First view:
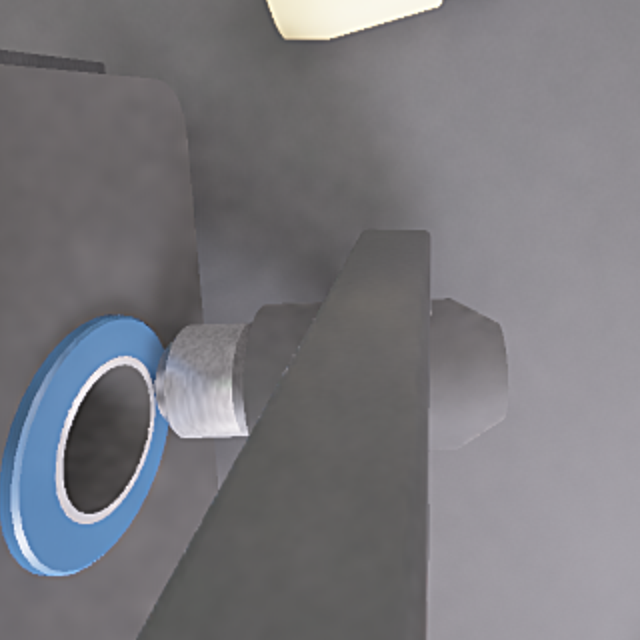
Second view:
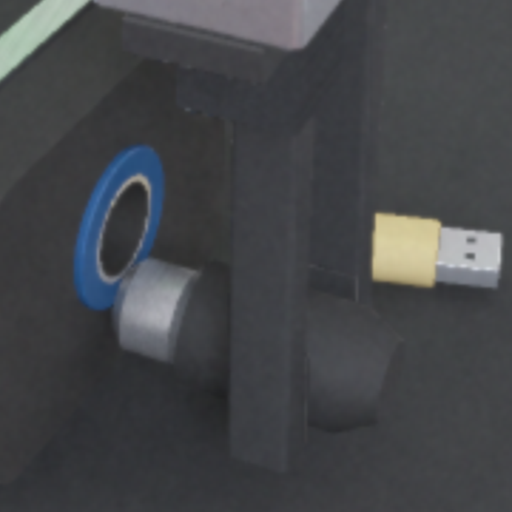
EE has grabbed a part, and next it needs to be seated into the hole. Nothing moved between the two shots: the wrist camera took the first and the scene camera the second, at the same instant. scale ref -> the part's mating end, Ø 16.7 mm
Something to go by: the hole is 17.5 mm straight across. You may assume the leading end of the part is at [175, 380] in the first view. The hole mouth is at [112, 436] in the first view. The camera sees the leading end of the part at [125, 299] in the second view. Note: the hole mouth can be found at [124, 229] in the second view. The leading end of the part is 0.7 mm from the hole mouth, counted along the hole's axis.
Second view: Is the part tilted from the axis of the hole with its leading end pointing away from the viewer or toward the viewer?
Toward
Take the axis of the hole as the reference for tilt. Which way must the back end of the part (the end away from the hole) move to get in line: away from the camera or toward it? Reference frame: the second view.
Toward it
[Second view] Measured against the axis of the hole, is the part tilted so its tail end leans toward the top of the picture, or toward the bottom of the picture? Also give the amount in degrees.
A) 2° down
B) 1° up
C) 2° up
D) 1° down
C
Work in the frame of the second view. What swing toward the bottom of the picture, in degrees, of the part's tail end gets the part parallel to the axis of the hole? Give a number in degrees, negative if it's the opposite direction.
2
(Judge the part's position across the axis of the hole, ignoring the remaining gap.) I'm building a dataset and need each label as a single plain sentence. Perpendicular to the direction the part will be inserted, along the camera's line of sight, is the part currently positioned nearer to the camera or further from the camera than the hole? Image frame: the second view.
It is positioned further from the camera.
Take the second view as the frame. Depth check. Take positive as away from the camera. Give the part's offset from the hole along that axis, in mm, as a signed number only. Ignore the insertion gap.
+9
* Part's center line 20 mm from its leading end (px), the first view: [308, 376]
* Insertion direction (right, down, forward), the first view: [-1.00, -0.06, -0.01]
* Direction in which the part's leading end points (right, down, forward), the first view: [-1.00, 0.03, -0.01]
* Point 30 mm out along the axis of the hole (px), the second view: [281, 281]
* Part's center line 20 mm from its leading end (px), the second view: [231, 332]
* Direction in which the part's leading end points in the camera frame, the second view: [-0.91, -0.24, 0.35]
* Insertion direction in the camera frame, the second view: [-0.87, -0.24, 0.43]
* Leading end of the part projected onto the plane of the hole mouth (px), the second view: [121, 298]
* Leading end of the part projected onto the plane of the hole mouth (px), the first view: [170, 380]
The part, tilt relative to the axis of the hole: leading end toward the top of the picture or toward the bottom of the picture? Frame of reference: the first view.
Down
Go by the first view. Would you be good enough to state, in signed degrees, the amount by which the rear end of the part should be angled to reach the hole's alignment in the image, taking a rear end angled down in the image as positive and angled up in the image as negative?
+5°
